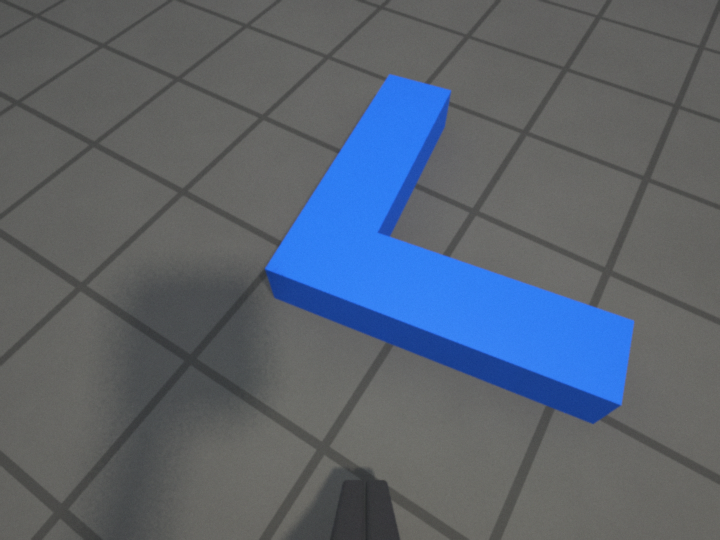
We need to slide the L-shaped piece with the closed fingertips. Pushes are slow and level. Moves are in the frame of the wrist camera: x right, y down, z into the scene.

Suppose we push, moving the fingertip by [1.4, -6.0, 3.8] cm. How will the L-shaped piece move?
It slides along with almost no turn.

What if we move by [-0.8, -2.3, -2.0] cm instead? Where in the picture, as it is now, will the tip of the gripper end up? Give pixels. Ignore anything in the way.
[327, 427]
